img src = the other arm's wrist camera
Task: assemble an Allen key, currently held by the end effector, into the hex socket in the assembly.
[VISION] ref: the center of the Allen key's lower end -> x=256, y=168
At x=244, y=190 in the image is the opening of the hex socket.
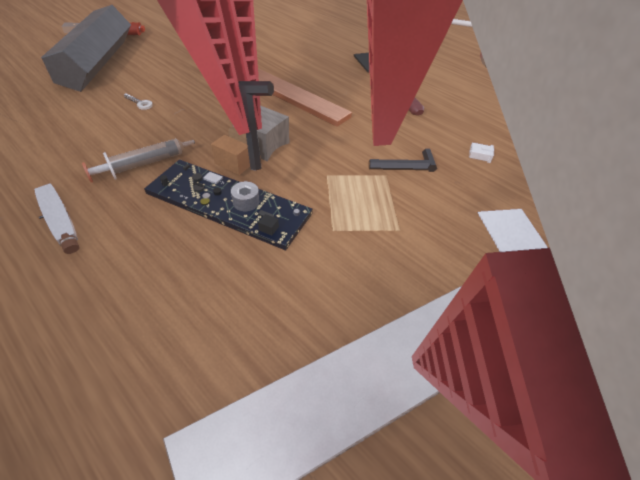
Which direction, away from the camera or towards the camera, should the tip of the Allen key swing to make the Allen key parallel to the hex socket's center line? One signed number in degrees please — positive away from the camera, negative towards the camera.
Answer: 21

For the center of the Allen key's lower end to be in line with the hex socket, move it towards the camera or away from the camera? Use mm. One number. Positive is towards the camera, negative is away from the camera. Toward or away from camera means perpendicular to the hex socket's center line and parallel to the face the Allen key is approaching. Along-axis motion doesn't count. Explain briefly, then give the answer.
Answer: Tip at x=256, y=168, hex socket at x=244, y=190
Gap along the axis ≈ 13.2 mm
Pushed straight in, it lands at x=257, y=184
Its miss has a component of 4.5 px away from the camera
Scale that way ≈ 1.0 px/mm
Offset = 4.5 / 1.0 = 4.5 mm
=> 4.5

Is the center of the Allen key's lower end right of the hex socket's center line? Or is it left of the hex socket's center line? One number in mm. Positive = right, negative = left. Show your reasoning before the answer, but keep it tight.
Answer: Tip at x=256, y=168, hex socket at x=244, y=190
Gap along the axis ≈ 13.2 mm
Pushed straight in, it lands at x=257, y=184
Its miss has a component of 13.6 px right
Scale that way ≈ 1.54 px/mm
Offset = 13.6 / 1.54 = 8.8 mm
=> 8.8

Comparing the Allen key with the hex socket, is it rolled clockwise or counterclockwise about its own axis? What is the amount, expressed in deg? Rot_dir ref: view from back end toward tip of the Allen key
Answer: Hard to tell from this view: probably between 18° clockwise and 12° counterclockwise. I'd look again from closer, or from another side.
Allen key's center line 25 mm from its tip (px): x=251, y=129
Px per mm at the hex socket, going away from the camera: 1.0
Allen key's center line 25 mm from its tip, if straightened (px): x=253, y=135
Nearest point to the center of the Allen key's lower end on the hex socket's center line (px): x=242, y=174
